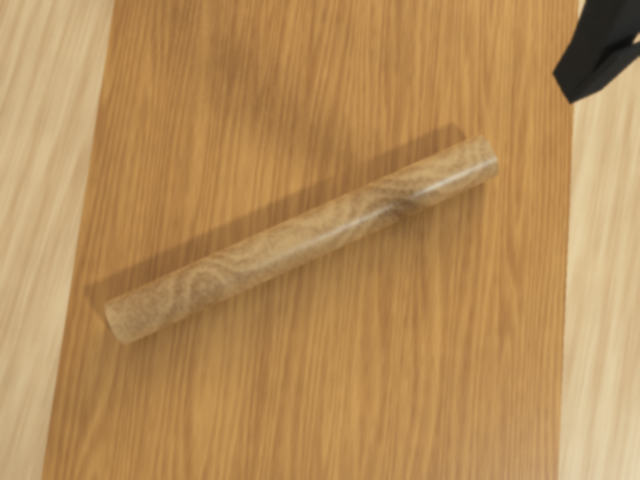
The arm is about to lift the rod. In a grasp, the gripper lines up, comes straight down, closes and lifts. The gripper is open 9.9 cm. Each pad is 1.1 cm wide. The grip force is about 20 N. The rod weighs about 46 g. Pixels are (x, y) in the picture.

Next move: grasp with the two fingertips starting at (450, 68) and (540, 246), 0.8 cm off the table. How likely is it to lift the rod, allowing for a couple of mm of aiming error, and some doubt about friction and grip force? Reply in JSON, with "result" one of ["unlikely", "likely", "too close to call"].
{"result": "too close to call"}
